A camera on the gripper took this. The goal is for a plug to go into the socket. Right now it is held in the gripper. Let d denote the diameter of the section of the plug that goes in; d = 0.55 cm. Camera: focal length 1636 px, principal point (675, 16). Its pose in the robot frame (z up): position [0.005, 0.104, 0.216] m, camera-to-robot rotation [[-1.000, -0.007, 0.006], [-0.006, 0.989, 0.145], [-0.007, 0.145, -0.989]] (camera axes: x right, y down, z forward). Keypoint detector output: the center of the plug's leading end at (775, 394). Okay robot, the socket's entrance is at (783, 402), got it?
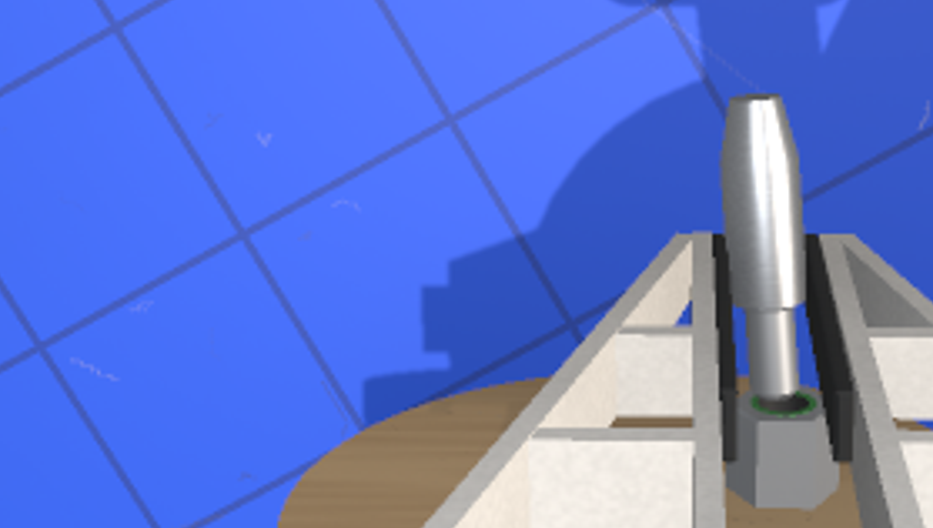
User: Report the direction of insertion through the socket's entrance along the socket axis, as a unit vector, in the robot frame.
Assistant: [0.00, 1.00, 0.00]
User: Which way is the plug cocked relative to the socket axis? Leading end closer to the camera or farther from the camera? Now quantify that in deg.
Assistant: Closer, 3°
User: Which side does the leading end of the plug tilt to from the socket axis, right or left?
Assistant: Right
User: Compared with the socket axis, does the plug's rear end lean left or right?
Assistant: Left
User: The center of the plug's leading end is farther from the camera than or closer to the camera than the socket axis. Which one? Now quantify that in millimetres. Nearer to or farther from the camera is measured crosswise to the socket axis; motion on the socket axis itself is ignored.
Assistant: Closer, 2 mm
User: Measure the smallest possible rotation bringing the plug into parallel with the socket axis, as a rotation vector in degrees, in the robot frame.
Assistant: [-3, 0, -4]
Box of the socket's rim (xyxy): [757, 393, 809, 412]
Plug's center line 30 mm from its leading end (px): (757, 130)
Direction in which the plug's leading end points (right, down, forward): [0.07, 0.99, 0.10]
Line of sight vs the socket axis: 68°
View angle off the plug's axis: 71°
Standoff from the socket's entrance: 2 mm
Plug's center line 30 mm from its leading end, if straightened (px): (779, 132)
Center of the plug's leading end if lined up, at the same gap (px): (783, 389)
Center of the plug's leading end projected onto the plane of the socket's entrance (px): (774, 407)
